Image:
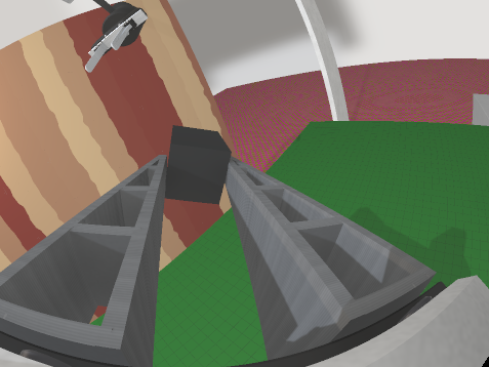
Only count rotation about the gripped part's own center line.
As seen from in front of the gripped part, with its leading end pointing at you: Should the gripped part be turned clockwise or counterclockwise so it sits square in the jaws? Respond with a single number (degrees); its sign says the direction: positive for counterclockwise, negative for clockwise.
-7.9
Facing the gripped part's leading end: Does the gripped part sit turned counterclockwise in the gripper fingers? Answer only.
Yes
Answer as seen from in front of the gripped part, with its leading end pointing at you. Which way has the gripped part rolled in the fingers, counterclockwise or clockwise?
Counterclockwise
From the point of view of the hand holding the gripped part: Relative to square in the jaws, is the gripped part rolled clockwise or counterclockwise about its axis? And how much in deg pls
Clockwise, 7.9°
